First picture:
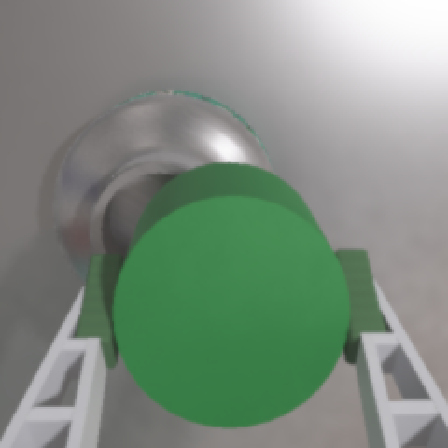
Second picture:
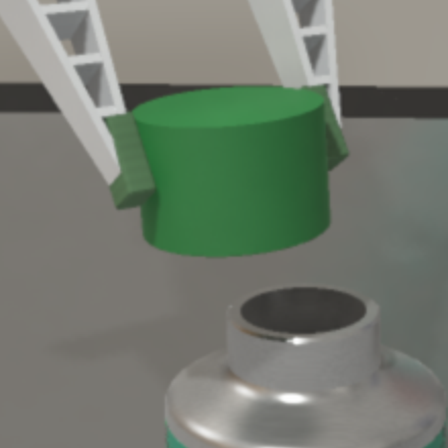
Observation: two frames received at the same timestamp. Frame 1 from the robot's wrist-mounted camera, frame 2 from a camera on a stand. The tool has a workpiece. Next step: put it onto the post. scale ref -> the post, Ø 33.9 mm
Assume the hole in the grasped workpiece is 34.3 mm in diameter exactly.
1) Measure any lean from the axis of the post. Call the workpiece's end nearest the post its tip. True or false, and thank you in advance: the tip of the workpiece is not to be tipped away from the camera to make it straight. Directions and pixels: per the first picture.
False

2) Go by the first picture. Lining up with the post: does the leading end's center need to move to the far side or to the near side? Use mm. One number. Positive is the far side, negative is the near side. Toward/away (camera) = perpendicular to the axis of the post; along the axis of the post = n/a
+4

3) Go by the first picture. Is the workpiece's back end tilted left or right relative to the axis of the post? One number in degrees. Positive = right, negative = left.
+2

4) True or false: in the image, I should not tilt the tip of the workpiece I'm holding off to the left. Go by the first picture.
True
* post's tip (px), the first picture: [158, 230]
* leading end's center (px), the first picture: [226, 255]
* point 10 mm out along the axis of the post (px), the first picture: [153, 243]
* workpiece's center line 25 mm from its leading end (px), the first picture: [231, 310]
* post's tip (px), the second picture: [303, 309]
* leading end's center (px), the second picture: [236, 227]
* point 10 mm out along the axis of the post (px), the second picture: [302, 266]
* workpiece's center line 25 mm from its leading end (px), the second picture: [227, 110]
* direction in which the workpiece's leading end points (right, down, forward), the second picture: [0.07, 0.97, 0.24]
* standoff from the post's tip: 22 mm
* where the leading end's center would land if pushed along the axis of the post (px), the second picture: [240, 326]
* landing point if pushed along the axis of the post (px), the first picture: [226, 225]

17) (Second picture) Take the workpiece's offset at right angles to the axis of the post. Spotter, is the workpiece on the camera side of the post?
Yes

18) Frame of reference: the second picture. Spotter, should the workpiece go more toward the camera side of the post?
No

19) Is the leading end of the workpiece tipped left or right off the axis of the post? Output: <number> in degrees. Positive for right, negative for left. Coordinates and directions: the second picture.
+2

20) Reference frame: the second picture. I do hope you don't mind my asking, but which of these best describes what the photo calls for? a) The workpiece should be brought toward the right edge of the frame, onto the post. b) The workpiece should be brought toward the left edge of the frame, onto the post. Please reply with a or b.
a

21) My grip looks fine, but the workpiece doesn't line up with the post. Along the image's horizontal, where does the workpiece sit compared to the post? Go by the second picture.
To the left of it.
